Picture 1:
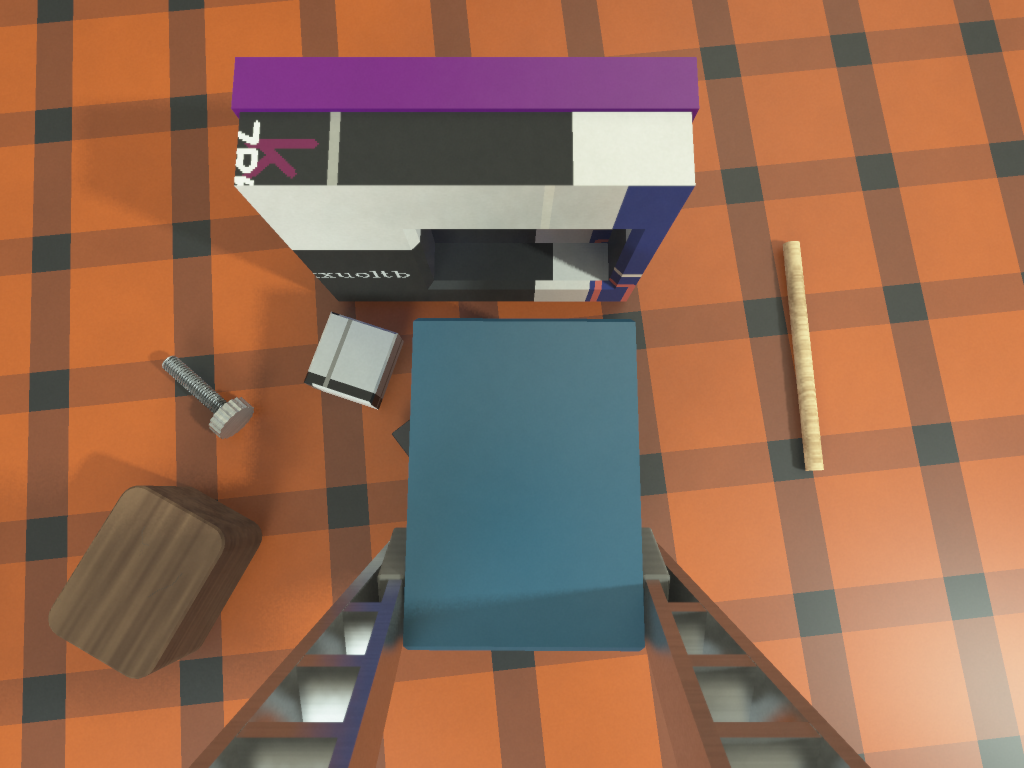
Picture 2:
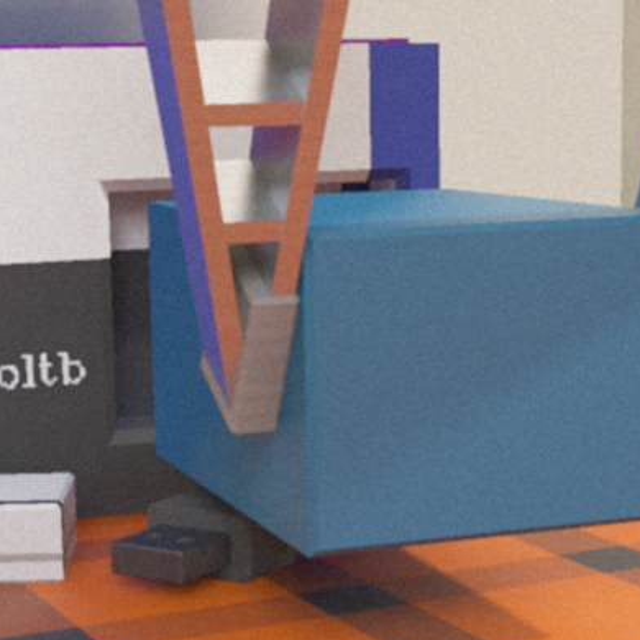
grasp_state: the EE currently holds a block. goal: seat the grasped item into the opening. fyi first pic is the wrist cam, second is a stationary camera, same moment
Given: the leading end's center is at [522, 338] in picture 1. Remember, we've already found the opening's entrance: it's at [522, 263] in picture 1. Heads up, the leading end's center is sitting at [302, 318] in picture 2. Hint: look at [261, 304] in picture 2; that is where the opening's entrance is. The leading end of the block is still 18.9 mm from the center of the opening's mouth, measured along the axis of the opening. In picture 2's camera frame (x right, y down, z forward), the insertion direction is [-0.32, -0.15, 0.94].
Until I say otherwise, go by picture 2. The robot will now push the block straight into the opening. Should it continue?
Yes. It's lined up and straight, so push it straight in.

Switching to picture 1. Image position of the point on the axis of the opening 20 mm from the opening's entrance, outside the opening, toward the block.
[522, 342]

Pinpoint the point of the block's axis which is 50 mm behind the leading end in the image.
[522, 550]

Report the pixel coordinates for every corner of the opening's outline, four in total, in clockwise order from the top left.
[413, 232], [634, 232], [608, 287], [434, 287]

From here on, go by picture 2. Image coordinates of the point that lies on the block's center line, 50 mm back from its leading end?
[439, 362]

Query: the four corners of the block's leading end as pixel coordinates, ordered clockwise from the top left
[152, 207], [441, 194], [443, 421], [159, 445]

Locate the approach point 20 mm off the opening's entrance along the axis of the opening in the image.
[304, 318]

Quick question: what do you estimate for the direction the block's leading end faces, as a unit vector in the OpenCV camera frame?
[-0.31, -0.15, 0.94]

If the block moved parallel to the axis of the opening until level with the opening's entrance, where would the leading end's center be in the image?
[262, 304]

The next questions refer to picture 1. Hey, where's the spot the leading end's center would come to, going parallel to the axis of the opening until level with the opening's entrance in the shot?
[522, 263]
